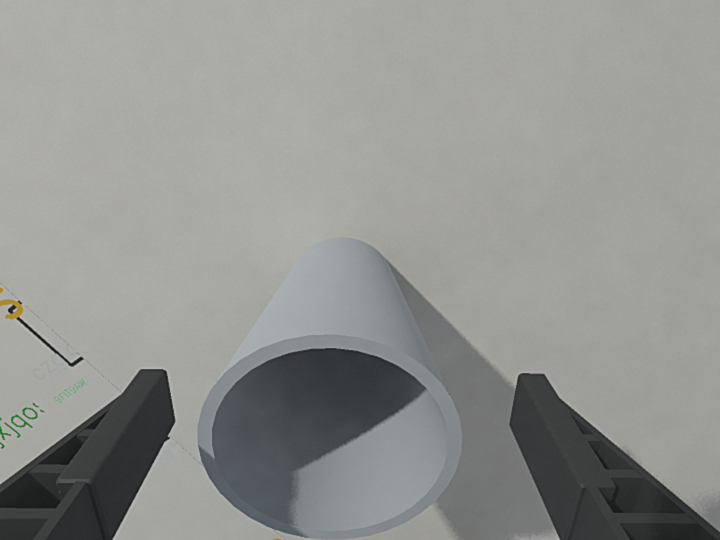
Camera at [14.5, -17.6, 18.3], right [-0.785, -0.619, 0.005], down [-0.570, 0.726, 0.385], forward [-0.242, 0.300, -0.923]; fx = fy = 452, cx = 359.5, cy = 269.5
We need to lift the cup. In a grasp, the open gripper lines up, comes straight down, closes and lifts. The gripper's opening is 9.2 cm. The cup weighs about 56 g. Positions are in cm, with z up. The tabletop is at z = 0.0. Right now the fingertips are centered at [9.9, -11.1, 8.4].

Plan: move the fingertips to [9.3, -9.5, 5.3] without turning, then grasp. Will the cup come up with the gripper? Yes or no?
Yes

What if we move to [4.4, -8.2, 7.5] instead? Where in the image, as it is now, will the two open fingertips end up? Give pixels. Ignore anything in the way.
[283, 517] and [555, 519]
